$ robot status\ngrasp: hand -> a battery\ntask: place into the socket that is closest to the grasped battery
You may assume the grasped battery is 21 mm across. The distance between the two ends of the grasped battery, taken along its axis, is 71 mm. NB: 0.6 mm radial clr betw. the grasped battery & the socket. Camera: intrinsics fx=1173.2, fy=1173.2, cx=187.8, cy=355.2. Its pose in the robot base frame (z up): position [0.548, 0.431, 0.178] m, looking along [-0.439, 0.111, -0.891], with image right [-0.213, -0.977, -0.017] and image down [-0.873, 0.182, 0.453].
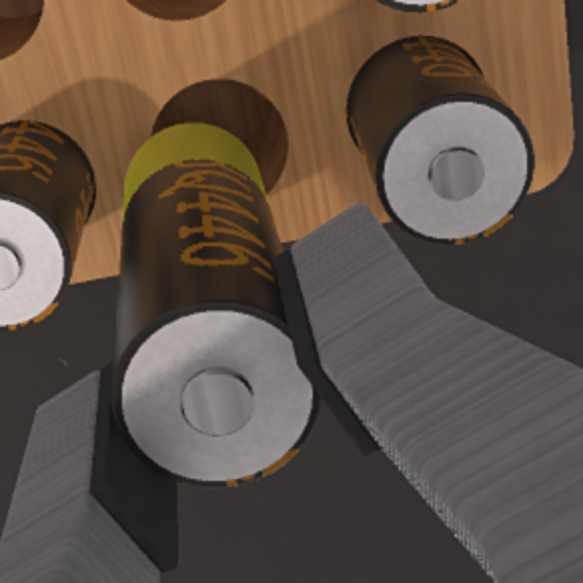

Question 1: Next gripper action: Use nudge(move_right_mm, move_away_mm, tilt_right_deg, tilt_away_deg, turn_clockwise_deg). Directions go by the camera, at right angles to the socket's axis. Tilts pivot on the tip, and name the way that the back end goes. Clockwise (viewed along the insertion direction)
nudge(4.0, -3.1, -3, 2, 0)

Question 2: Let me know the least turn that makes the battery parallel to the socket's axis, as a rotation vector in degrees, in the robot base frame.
[-3, -1, 0]

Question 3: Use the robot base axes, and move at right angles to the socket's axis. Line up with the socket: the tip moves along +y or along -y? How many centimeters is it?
0.46 cm -y

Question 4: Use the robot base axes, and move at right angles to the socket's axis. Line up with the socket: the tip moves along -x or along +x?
+x

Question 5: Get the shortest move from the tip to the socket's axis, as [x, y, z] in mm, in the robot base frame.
[2.2, -4.6, 0.0]

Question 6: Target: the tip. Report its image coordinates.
(193, 190)

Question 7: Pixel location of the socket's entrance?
(218, 147)

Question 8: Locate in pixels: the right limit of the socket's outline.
(288, 148)

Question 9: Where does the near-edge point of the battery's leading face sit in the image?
(193, 122)

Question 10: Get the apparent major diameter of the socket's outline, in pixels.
139

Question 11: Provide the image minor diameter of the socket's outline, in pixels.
134

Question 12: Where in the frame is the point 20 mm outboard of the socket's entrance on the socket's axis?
(219, 188)

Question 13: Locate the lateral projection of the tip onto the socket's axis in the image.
(219, 170)

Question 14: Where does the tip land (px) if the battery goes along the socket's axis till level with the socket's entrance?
(194, 166)

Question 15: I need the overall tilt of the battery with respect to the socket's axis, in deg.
3
